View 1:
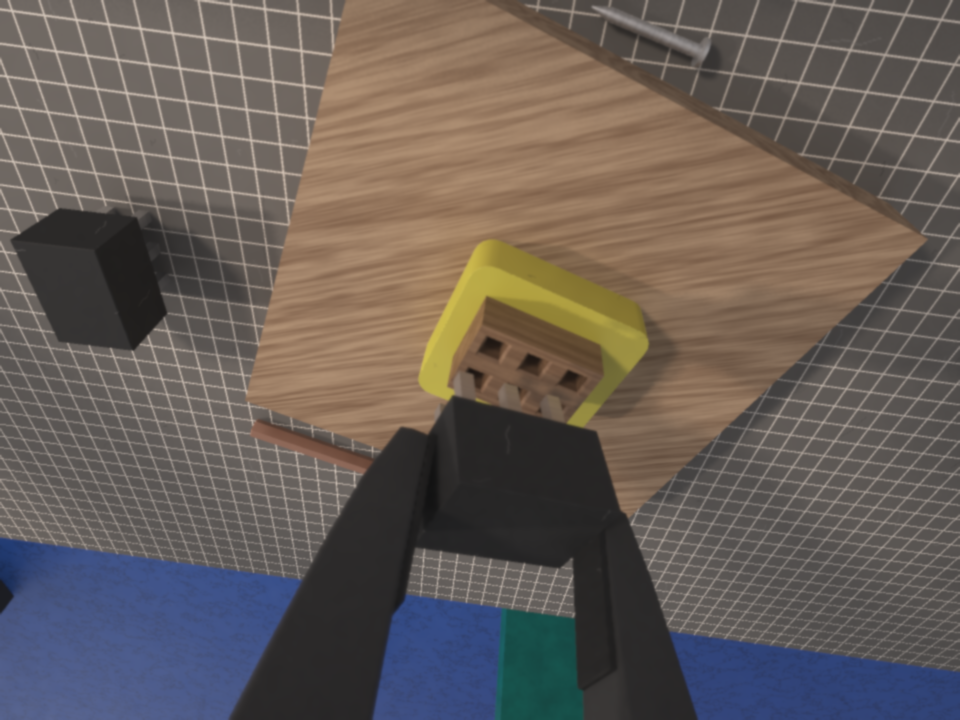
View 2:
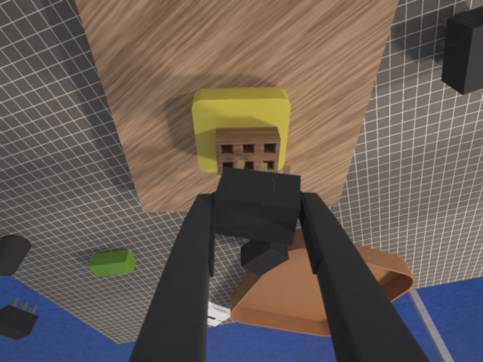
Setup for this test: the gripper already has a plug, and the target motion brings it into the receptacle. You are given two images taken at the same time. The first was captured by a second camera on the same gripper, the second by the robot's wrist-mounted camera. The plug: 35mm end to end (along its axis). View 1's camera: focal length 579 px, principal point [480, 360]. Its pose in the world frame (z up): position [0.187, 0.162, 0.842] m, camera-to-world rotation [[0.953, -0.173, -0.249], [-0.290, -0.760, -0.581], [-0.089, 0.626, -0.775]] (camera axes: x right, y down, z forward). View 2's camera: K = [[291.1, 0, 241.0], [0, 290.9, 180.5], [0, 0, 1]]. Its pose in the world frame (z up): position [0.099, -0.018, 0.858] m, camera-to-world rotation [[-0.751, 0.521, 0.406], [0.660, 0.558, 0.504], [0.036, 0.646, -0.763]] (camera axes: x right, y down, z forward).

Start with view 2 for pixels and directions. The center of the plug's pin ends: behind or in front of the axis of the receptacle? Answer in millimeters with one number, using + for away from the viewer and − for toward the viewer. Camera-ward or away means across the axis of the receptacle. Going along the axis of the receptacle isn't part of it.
1.8
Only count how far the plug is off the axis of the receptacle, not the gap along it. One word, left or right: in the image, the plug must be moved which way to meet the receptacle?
left
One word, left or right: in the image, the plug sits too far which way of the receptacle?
right
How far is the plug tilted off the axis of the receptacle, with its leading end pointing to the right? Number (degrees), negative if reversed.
11
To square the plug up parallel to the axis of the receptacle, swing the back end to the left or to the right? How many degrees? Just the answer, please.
right, 11 deg
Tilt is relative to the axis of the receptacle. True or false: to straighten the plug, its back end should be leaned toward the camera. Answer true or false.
false
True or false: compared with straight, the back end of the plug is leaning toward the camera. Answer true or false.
true
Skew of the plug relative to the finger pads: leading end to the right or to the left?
right
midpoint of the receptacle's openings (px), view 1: [523, 381]
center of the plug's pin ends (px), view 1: [496, 404]
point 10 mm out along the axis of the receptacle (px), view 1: [522, 406]
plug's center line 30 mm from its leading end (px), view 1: [512, 508]
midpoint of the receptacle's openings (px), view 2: [247, 158]
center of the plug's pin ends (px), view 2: [263, 174]
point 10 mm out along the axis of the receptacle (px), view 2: [248, 168]
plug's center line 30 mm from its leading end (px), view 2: [256, 214]
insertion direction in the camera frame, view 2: [-0.04, -0.65, 0.76]
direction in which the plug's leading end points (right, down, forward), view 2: [0.16, -0.63, 0.76]
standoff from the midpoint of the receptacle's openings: 14.0 mm
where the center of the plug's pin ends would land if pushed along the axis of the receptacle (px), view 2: [260, 159]
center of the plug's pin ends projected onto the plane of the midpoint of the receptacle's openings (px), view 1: [500, 369]
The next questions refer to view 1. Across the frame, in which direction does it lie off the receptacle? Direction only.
left
